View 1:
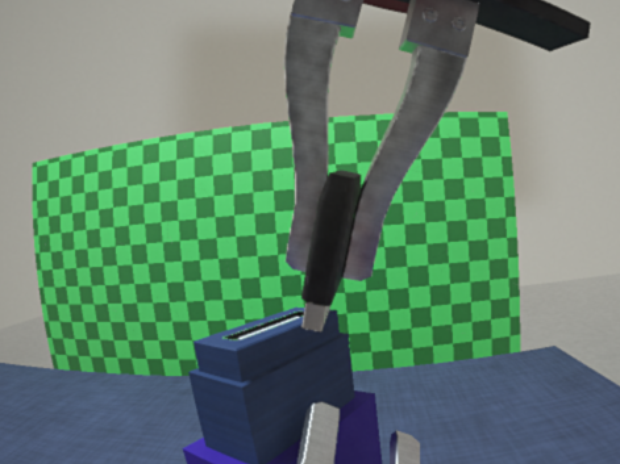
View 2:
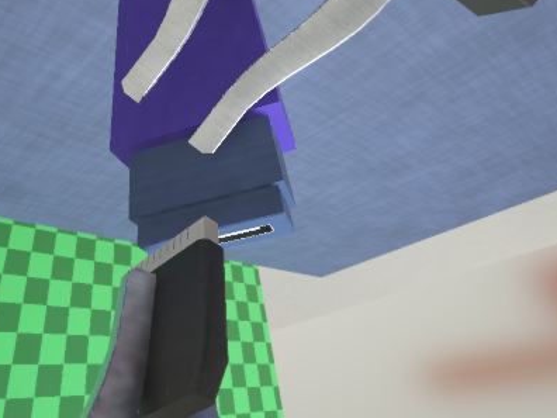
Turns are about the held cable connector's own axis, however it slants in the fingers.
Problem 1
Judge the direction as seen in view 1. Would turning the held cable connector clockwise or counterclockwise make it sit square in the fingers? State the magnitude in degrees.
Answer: 9° counterclockwise

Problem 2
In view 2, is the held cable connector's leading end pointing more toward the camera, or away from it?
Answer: away
